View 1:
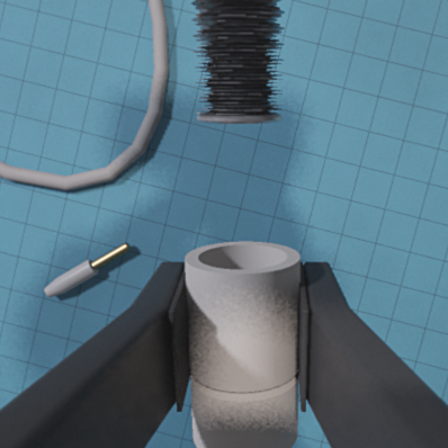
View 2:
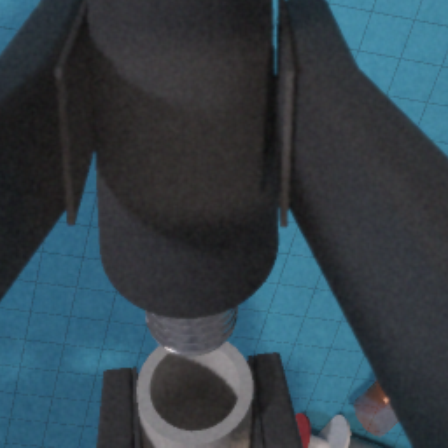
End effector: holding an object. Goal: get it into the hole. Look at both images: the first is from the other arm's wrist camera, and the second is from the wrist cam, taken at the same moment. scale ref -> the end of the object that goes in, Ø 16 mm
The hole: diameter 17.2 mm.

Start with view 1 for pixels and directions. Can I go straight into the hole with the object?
Yes. It's lined up and straight, so guide it straight in.
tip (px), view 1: (240, 121)
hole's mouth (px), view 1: (242, 256)
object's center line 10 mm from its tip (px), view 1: (239, 62)
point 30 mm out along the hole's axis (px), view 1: (240, 93)
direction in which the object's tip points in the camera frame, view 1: [0.00, 0.96, 0.29]
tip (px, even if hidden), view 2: (192, 315)
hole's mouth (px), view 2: (194, 386)
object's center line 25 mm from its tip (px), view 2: (189, 227)
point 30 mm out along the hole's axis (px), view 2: (191, 297)
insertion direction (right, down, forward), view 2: [-0.02, 0.76, 0.65]
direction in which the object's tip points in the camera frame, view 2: [-0.02, 0.76, 0.65]
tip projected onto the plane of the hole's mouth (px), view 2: (194, 388)
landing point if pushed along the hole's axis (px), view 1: (242, 256)

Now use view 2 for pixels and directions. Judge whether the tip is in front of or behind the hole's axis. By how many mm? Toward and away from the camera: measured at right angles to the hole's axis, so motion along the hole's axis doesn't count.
0.5 mm in front
